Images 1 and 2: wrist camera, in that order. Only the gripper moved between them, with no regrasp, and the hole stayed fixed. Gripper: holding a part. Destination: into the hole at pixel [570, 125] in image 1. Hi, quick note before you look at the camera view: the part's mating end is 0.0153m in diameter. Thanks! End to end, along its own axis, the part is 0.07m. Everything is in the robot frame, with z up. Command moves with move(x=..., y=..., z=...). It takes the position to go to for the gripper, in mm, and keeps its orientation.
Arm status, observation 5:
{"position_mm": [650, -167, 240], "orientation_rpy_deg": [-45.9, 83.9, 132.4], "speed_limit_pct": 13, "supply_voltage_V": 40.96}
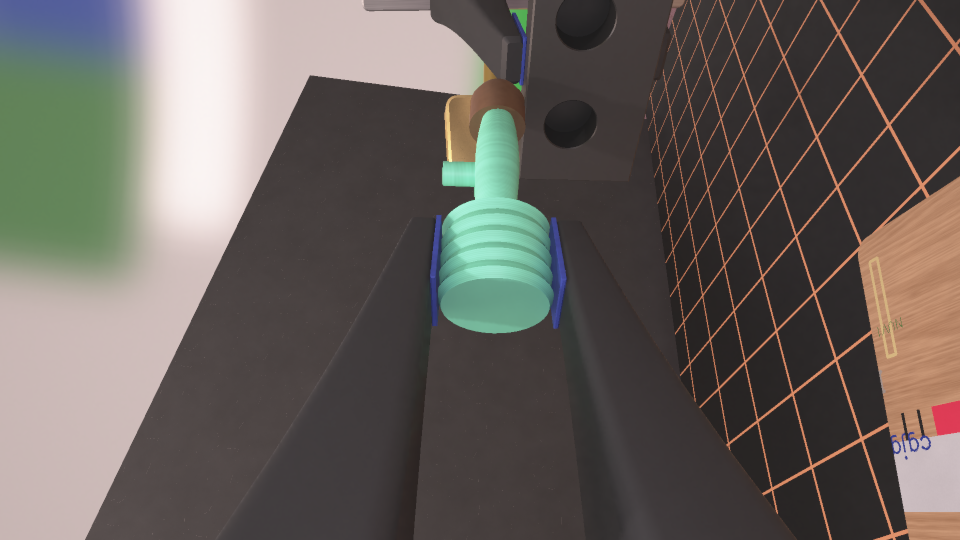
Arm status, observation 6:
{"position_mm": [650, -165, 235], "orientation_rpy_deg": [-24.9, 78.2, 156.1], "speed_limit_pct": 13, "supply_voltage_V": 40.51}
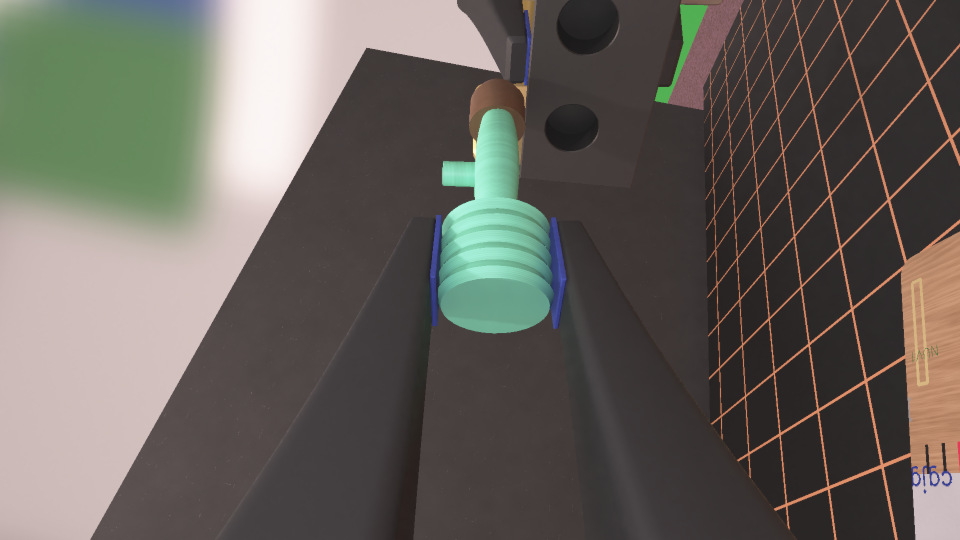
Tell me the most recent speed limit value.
13%
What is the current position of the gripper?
[650, -165, 235]
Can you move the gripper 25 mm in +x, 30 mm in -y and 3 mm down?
move(x=675, y=-195, z=232)
